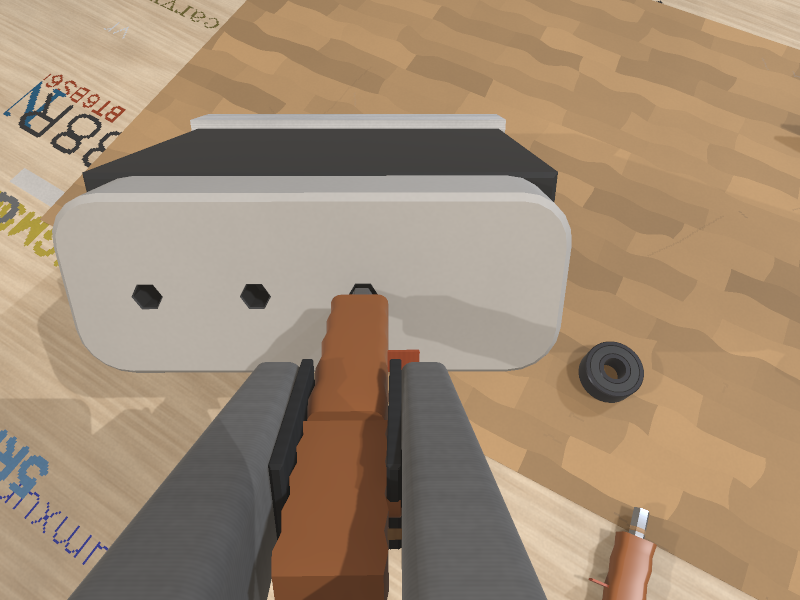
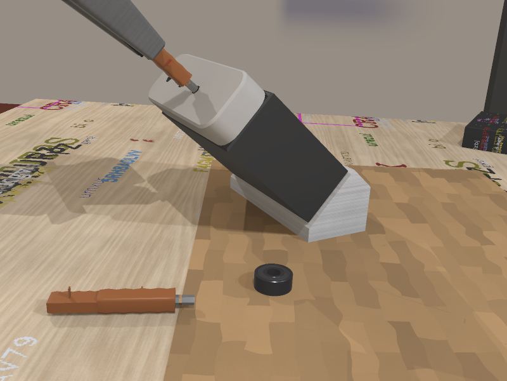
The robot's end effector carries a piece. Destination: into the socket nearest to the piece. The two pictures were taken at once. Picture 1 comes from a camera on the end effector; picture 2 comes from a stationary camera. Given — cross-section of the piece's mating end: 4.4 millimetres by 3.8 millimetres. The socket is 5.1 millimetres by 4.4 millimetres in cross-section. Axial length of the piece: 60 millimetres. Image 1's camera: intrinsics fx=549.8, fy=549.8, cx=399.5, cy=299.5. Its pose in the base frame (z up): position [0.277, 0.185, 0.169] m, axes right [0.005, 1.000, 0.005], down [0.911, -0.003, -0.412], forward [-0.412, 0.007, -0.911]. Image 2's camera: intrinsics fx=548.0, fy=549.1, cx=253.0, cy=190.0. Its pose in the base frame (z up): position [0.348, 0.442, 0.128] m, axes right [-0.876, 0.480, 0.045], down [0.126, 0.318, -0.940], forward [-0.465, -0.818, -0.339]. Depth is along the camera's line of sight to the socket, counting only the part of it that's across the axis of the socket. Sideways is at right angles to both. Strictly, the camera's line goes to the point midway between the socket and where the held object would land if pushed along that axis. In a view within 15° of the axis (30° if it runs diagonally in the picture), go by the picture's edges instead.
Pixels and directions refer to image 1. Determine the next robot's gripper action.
It's lined up and straight, so slide it straight in.
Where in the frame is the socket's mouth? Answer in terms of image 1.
[363, 296]
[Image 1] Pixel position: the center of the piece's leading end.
[362, 297]
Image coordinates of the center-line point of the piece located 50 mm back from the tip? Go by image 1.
[338, 506]
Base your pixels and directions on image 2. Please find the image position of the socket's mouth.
[195, 89]
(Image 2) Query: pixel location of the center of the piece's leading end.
[195, 89]
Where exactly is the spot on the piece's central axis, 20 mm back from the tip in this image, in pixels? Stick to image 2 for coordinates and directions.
[167, 64]
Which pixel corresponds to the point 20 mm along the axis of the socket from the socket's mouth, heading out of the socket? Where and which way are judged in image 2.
[168, 64]
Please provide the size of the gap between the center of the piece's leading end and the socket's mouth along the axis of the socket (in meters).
0.0002 m
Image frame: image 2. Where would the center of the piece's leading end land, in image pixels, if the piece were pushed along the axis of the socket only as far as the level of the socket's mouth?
[195, 89]
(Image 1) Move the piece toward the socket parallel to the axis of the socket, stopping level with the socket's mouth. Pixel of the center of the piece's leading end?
[362, 296]
